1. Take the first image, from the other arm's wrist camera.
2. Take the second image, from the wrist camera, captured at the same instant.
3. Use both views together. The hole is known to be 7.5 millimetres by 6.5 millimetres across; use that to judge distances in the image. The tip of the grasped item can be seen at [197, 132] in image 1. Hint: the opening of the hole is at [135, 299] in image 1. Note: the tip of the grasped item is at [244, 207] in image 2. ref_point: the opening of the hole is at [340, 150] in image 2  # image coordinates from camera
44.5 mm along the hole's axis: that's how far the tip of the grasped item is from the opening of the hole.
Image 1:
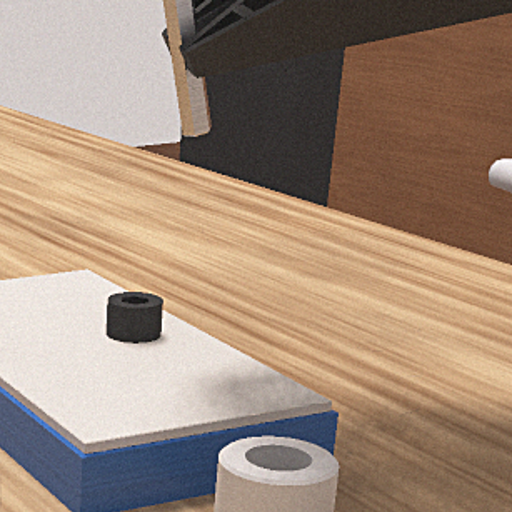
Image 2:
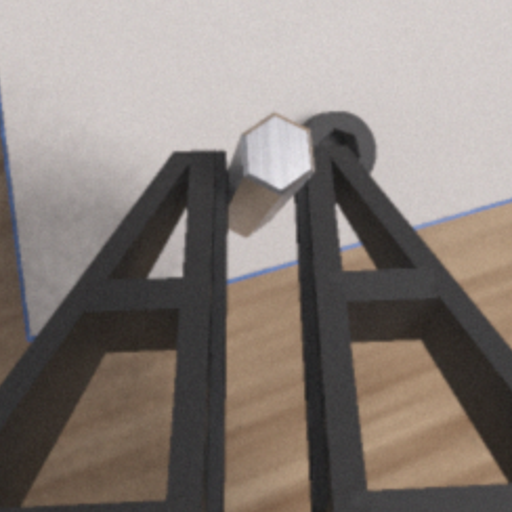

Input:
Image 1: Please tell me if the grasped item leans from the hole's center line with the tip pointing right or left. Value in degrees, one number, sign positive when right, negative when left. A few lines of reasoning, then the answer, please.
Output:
Tip at [197, 132]
20 mm back along its center line: [184, 40]
If it were straight, that would be at [204, 37]
The difference has a component of 19.6 px left
At about 4.77 px/mm, that's 19.6 / 4.77 = 4.1 mm
Its tail end leans asin(4.1 / 20) = 12° that way, so its tip points right
Answer: +12

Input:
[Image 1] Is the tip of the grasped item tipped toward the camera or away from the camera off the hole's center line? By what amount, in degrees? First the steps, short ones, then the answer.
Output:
If it were straight, the grasped item would be seen about 80° from end-on
It's seen about 75° from end-on
Its tail end leans 80 - 75 = 5° toward the camera, so its tip points away from the camera
Answer: Away, 5°

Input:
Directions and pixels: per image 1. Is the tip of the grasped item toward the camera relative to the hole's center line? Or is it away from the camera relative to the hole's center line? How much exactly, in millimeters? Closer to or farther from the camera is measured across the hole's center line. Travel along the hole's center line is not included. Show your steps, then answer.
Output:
Image 1: tip at [197, 132], hole at [135, 299]
Image 2: tip at [244, 207], hole at [340, 150]
Let g be the gap along the axis, d the offset away from image 1's camera, and s the offset to the right in image 1
s ≈ 12.0 mm
In image 1 it looks 36.9 mm out along the axis: 0.96 g + 0.29 d - 0.01 s = 36.9
In image 2 it looks -10.7 mm out along the axis: 0.24 g + 0.95 d - 0.22 s = -10.7
Solving: g = 44.5 mm, d = -19.7 mm
Answer: Toward, 19.7 mm

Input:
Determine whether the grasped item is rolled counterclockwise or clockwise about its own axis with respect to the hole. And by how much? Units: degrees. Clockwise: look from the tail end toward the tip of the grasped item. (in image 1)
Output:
Clockwise, 10°

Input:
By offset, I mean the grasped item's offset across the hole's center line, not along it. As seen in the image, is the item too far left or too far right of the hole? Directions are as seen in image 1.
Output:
Too far right

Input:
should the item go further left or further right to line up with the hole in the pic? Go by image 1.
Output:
further left
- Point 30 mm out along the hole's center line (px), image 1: [141, 178]
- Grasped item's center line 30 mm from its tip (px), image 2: [277, 153]
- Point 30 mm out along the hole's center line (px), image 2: [389, 154]
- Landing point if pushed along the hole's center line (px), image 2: [215, 183]
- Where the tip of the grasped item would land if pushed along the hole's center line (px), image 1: [184, 325]
